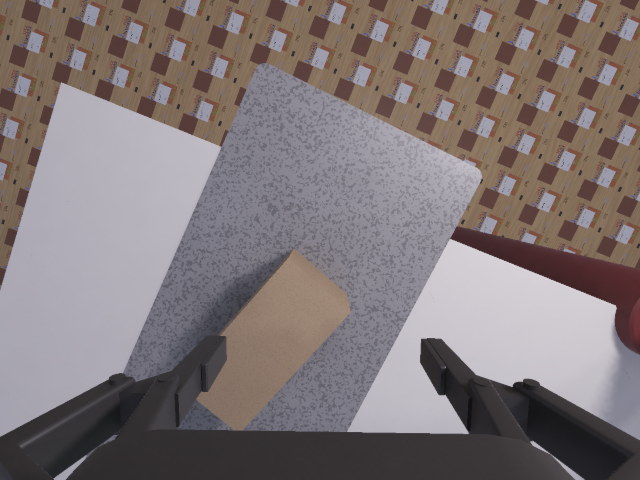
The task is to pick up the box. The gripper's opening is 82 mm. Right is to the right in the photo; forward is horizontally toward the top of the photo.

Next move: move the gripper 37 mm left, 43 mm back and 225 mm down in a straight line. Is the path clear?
No.
